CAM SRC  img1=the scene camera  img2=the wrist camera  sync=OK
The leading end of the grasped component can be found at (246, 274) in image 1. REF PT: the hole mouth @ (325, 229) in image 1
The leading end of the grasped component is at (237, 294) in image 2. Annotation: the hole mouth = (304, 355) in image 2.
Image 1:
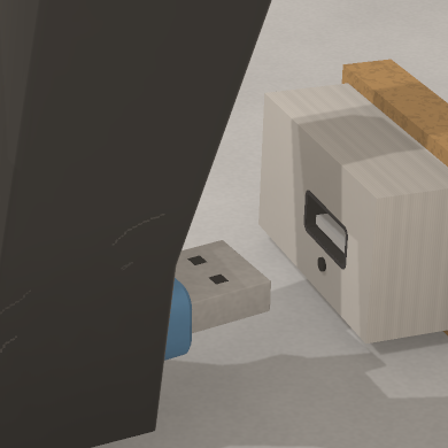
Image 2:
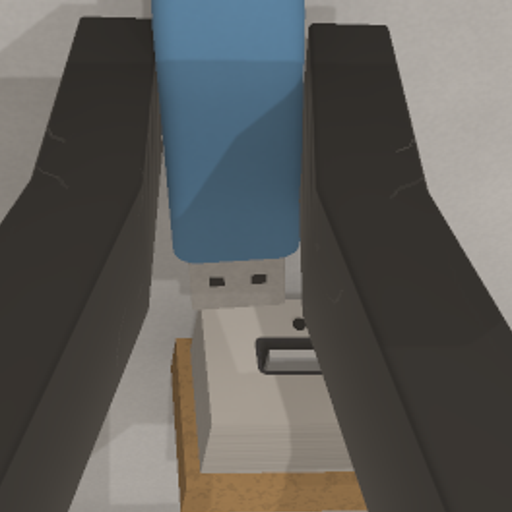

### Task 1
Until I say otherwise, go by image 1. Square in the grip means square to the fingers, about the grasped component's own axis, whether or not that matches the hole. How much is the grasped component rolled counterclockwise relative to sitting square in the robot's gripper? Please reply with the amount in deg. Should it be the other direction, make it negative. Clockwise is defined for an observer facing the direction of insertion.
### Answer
5
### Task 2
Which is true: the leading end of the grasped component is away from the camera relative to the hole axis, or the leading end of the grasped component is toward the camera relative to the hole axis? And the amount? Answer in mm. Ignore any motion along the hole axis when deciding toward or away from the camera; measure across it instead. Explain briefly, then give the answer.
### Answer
Image 1: tip at (246, 274), hole at (325, 229)
Image 2: tip at (237, 294), hole at (304, 355)
Let g be the gap along the axis, d the offset away from image 1's camera, and s the offset downward in image 1
s ≈ 4.4 mm
In image 1 it looks 10.6 mm out along the axis: 0.92 g + 0.39 d = 10.6
In image 2 it looks -10.6 mm across the axis (right is positive): 0.63 d - 0.78 s = -10.6
Solving: g = 16.3 mm, d = -11.4 mm
Answer: 11.4 mm toward
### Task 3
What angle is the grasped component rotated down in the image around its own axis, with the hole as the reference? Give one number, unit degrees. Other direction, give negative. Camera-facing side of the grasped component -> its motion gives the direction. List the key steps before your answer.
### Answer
Across its tip, its midline runs from (246, 289) to (247, 259)
Matched to the hole, that would run from (246, 290) to (246, 258)
So it's rolled about 2° down in the image
Answer: 2
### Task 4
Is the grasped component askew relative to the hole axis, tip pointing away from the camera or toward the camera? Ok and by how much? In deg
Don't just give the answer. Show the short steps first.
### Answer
If it were straight, the grasped component would be seen about 70° from end-on
It's seen about 63° from end-on
Its back end leans 70 - 63 = 7° toward the camera, so its tip points away from the camera
Answer: 7° away
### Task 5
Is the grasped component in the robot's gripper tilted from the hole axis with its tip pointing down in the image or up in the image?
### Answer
Up
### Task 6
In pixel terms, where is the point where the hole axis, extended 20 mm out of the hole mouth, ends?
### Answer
(186, 249)
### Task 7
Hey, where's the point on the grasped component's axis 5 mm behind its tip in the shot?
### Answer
(212, 284)
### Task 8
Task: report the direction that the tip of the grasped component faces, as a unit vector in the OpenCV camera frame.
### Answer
[0.88, -0.21, 0.43]
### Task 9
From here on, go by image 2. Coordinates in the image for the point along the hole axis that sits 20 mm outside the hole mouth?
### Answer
(331, 268)
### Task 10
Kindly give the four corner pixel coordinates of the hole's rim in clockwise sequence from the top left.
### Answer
(258, 340), (344, 340), (350, 370), (262, 370)
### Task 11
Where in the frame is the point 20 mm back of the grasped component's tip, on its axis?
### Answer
(233, 189)
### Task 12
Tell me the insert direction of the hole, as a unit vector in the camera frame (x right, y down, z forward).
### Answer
[-0.13, 0.70, 0.70]
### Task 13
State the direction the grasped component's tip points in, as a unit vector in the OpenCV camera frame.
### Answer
[0.03, 0.72, 0.69]
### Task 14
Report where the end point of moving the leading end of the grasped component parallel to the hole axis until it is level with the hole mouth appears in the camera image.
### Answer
(221, 366)
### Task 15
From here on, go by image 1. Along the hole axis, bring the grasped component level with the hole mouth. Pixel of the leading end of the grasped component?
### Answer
(364, 256)
